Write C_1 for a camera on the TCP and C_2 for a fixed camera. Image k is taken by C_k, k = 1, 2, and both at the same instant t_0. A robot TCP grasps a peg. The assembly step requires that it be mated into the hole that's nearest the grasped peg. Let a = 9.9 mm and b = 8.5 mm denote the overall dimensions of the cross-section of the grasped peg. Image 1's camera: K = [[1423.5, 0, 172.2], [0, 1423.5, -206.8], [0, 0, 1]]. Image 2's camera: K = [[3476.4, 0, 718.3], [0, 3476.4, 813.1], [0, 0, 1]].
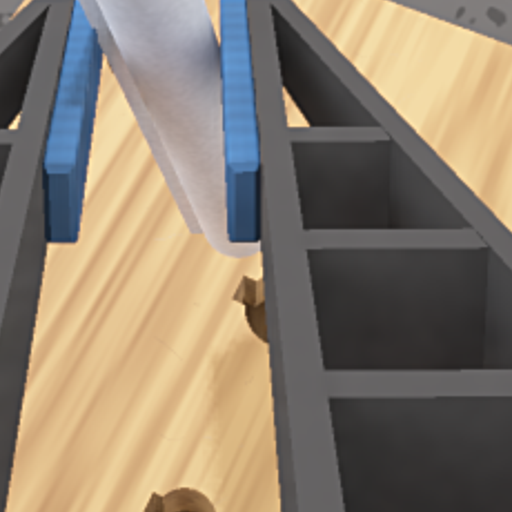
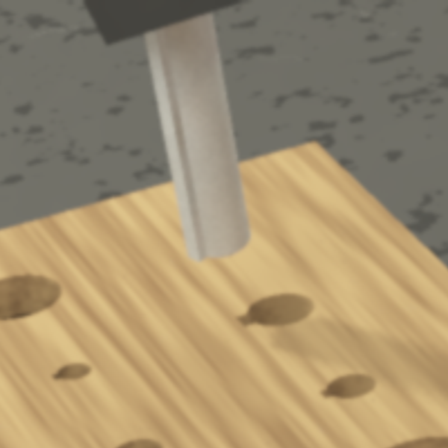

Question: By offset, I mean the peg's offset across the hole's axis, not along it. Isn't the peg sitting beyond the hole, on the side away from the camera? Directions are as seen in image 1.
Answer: Yes

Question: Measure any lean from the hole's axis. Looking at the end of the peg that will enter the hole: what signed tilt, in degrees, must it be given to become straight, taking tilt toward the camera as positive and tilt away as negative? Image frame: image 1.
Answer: 10°

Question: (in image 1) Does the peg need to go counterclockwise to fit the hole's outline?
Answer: No

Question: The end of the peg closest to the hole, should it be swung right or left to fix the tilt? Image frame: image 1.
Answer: It should be swung left.

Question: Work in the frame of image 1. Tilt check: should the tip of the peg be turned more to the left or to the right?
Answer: left

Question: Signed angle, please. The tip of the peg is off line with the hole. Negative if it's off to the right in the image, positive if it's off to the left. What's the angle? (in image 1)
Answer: -9°

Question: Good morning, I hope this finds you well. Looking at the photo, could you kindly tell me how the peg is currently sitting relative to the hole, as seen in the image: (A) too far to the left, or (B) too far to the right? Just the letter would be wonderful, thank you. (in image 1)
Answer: A

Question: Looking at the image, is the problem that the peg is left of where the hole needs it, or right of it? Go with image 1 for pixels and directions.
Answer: It's left of it.
